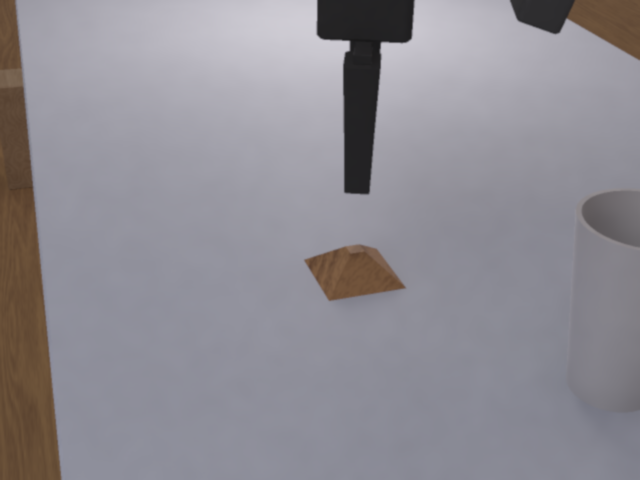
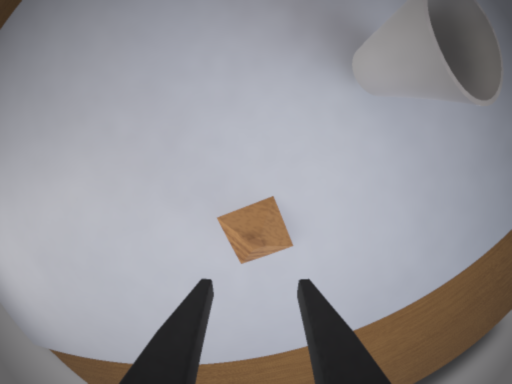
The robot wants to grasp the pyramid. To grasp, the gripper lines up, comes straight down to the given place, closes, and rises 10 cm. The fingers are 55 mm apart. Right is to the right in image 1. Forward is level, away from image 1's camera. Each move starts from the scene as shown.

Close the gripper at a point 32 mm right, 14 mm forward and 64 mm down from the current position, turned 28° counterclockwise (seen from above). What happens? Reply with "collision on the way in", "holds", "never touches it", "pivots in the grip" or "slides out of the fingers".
never touches it

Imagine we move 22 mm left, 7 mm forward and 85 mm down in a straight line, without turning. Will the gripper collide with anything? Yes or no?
Yes
